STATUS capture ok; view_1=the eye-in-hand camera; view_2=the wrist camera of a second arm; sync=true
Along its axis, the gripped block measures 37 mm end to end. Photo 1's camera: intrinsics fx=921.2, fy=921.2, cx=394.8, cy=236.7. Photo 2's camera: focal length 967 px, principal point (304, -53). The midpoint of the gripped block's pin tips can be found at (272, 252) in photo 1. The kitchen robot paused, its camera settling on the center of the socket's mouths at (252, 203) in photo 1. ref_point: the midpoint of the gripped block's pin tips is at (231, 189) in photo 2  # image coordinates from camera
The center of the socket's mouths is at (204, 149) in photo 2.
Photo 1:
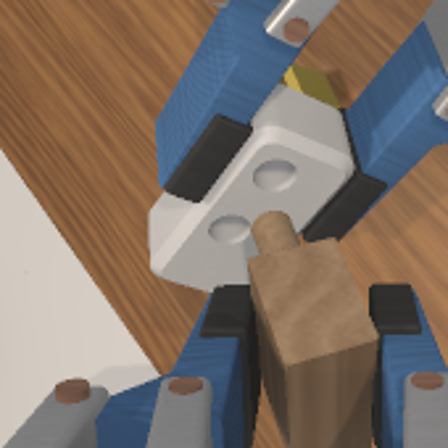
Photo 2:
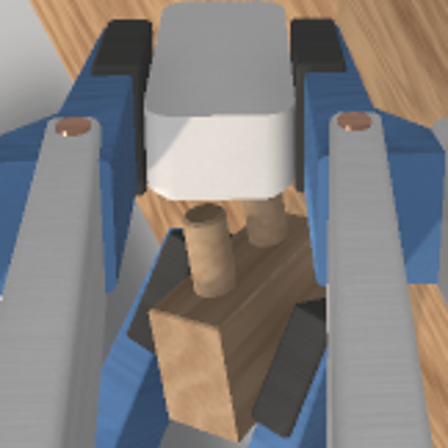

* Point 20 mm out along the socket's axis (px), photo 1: (262, 282)
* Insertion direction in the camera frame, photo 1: [-0.20, -0.74, 0.64]
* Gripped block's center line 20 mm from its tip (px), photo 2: (248, 288)
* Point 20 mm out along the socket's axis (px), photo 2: (206, 248)
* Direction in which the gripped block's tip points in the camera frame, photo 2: [-0.13, -0.96, -0.24]
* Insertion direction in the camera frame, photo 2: [0.01, -0.95, -0.31]
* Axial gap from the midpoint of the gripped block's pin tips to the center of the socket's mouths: 9 mm
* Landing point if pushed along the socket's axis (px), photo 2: (231, 143)
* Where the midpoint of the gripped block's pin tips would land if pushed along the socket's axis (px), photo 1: (267, 217)
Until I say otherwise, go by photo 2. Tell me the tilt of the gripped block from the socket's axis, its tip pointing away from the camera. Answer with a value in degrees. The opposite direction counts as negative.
5.3
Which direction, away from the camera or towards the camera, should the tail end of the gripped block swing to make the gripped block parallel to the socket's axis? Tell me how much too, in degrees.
5.3° away
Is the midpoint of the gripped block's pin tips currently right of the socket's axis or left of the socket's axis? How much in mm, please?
5 mm right
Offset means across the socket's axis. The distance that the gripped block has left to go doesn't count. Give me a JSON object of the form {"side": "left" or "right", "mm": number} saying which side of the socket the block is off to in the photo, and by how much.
{"side": "right", "mm": 5}
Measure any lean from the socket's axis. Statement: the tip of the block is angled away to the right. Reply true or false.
false
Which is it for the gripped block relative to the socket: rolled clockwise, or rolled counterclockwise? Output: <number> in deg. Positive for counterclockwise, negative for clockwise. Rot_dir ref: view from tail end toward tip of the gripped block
35.3
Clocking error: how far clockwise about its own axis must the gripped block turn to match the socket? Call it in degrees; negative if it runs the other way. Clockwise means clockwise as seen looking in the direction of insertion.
35.3
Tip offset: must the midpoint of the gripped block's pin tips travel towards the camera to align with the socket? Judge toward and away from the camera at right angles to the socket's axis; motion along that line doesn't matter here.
Yes
